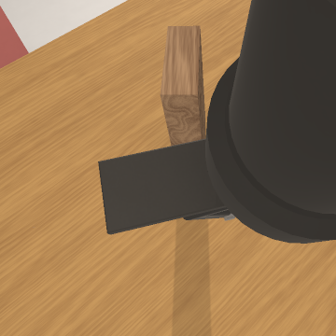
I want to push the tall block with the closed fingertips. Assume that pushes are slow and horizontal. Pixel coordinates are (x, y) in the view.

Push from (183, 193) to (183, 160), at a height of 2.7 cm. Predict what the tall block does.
It slides along with almost no turn.
